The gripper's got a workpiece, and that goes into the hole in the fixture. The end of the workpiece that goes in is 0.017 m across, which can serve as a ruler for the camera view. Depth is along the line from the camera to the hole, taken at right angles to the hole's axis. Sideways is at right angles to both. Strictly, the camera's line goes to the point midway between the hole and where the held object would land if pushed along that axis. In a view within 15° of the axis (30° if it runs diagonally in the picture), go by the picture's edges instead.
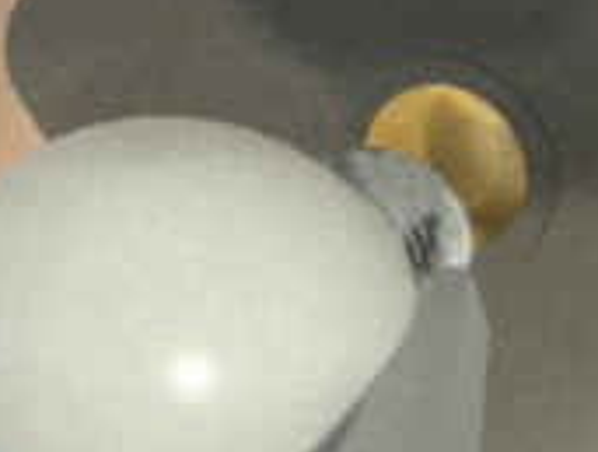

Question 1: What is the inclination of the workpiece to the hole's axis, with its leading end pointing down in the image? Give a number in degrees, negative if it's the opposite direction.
-2
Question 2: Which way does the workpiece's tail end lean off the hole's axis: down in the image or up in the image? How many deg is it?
2 degrees down
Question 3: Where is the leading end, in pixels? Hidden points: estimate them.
[390, 231]
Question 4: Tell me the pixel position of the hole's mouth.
[444, 170]
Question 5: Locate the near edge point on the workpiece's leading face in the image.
[459, 202]
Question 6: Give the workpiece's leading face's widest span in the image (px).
169
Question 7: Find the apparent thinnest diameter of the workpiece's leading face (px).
143
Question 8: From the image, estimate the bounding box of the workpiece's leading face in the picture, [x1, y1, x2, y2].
[312, 151, 468, 308]
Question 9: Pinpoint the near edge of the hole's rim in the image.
[516, 140]
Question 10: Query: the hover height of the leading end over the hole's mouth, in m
0.017
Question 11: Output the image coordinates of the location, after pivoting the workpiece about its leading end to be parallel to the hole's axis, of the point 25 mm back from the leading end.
[263, 289]
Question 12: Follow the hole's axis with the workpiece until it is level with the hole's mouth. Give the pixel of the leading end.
[453, 202]
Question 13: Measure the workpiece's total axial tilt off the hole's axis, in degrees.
2
